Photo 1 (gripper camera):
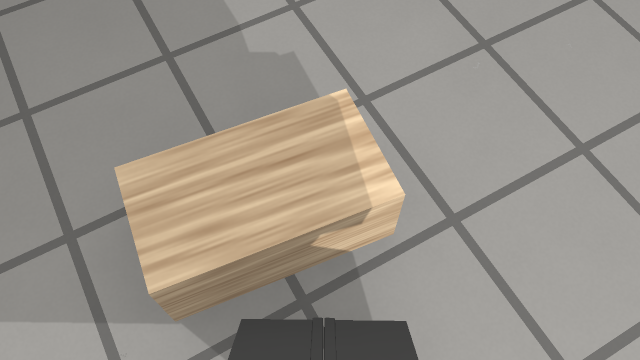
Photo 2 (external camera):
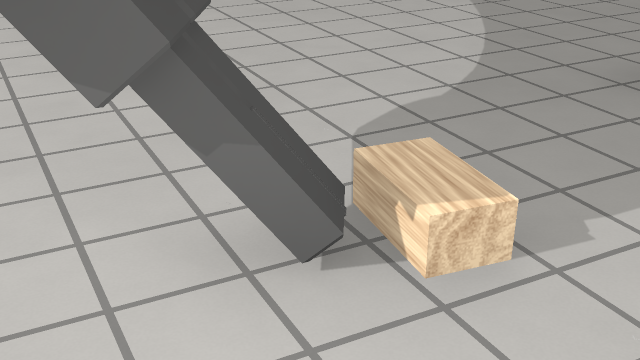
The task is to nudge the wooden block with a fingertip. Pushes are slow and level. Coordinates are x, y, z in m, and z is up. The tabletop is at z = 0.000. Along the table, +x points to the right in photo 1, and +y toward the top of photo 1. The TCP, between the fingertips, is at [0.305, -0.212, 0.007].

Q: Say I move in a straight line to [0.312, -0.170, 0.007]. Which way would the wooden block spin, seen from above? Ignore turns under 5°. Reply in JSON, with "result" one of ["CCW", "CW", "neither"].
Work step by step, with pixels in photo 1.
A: The push goes from [323, 353] to [356, 151].
In photo 1, it goes mostly up.
The center of mass is at [262, 202]. Projected to the push's height, it's at [263, 207].
The push's line passes right of the center of mass.
Pushing up, right of the center of mass, turns it counterclockwise.
Answer: {"result": "CCW"}

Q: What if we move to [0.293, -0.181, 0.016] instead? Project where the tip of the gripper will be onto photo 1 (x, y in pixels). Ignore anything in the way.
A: [262, 173]

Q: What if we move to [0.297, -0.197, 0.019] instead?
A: [277, 245]
